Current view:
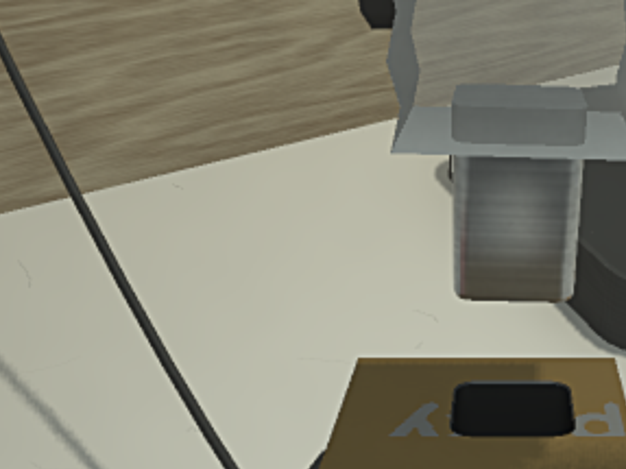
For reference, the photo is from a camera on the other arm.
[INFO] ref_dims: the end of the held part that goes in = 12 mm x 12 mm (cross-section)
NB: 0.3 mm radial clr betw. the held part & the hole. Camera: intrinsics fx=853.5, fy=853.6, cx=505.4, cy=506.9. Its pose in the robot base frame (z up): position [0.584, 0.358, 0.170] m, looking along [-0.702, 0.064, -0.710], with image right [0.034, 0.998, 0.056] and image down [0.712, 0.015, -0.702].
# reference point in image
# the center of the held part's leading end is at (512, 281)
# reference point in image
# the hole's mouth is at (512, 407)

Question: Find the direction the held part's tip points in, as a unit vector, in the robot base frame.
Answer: [0.18, 0.02, -0.98]

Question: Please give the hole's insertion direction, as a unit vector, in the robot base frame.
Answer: [0.20, 0.05, -0.98]

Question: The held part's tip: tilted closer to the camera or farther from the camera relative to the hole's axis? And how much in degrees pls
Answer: 1.2° farther

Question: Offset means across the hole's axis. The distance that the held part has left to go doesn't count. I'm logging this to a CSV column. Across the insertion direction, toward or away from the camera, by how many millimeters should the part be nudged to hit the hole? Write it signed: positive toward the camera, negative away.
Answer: 4.5

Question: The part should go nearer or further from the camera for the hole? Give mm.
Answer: Nearer, 4.5 mm.

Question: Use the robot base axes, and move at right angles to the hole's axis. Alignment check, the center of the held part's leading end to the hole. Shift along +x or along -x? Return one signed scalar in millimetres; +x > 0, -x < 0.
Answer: +4.4

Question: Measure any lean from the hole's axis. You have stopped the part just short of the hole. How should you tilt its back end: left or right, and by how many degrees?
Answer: Left, 1.6°

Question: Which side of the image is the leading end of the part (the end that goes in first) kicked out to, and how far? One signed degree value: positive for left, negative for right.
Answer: 1.6°

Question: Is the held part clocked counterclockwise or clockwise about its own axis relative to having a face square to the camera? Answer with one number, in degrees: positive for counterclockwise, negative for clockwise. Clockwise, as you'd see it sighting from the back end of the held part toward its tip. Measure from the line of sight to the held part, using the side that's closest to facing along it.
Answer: +1.0

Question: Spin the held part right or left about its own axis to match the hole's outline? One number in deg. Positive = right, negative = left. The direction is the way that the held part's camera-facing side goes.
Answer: 0.0
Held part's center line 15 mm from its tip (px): (518, 125)
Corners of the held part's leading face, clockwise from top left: (460, 261), (564, 264), (571, 303), (455, 300)
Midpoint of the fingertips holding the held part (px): (524, 25)
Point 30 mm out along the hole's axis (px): (513, 100)
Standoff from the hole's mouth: 12.2 mm
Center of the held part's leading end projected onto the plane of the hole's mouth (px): (512, 388)
